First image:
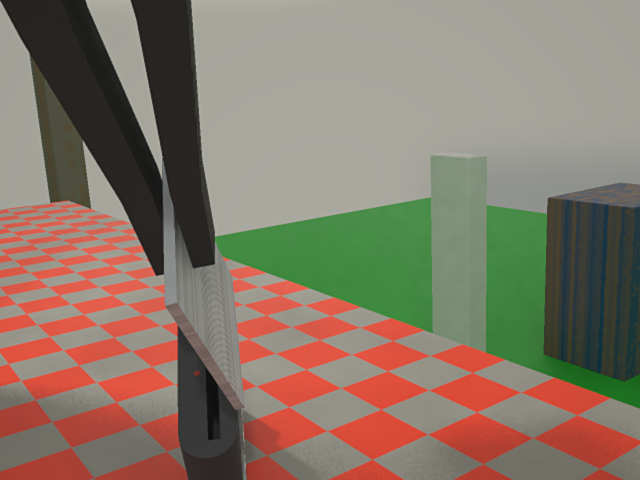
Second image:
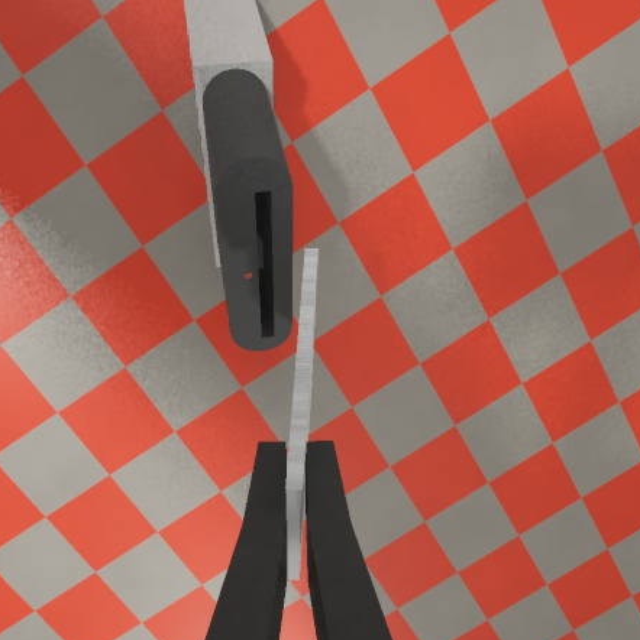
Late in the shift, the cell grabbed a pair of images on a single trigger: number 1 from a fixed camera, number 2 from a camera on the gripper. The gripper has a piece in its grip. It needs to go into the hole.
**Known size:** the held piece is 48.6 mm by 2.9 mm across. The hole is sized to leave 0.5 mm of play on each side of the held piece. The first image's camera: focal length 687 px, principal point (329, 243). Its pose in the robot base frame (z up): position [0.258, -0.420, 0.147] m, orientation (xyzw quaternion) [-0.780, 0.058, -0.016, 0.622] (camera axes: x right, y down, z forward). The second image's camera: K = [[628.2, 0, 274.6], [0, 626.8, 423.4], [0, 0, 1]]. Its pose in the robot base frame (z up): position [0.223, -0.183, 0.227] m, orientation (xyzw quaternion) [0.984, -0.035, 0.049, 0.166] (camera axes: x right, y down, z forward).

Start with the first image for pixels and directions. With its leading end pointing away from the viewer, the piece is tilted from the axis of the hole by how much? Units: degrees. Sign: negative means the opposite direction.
4
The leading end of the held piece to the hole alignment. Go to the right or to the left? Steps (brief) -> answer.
Leading end at (233, 339), hole at (211, 372)
Gap along the axis ≈ 19.2 mm
Pushed straight in, it lands at (236, 371)
Its miss has a component of 25.4 px to the right
Scale that way ≈ 3.0 px/mm
Offset = 25.4 / 3.0 = 8.5 mm
Final answer: Left
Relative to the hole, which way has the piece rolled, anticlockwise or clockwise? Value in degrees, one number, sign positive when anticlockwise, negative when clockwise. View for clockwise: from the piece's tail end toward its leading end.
0
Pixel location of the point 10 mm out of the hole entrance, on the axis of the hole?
(209, 355)
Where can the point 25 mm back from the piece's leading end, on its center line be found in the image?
(210, 297)
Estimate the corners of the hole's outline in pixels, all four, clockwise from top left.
(203, 314), (214, 313), (220, 438), (208, 440)
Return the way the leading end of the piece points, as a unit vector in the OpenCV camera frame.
[0.16, 0.59, 0.79]
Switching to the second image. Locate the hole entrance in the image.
(265, 272)
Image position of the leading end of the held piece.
(309, 321)
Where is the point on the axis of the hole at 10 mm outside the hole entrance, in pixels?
(270, 297)
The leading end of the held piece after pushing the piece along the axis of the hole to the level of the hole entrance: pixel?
(296, 271)
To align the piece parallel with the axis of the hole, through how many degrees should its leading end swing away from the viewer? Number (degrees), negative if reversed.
2
